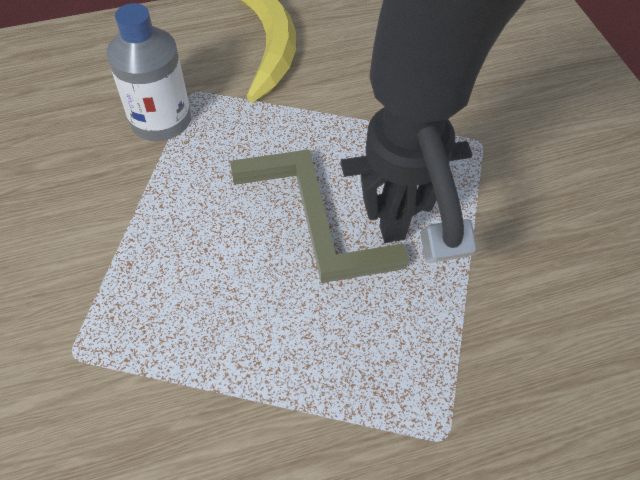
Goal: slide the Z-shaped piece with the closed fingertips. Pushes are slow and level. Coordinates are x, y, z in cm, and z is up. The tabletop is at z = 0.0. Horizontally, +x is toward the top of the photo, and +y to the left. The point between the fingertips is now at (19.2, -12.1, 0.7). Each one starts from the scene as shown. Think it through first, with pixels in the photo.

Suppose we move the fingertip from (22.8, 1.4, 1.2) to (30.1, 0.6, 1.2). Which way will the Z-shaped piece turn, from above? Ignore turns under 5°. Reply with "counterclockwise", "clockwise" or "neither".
Center of mass: (314, 212)
Path: (238, 195) to (252, 133)
Looking along the push, its line passes 6.9 cm left of the center of mass.
Pushing on the left turns it clockwise.
Answer: clockwise

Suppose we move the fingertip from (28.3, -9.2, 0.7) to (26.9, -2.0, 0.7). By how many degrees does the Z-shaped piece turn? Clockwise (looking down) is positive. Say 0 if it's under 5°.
Center of mass: (314, 212)
Path: (355, 152) to (278, 163)
Looking along the push, its line passes 6.2 cm right of the center of mass.
Pushing on the right turns it counterclockwise.
Answer: -22

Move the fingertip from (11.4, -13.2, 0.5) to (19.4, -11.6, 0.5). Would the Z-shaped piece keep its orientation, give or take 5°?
Center of mass: (314, 212)
Path: (411, 315) to (386, 232)
Looking along the push, its line passes 5.8 cm right of the center of mass.
Pushing on the right turns it counterclockwise.
Answer: No.
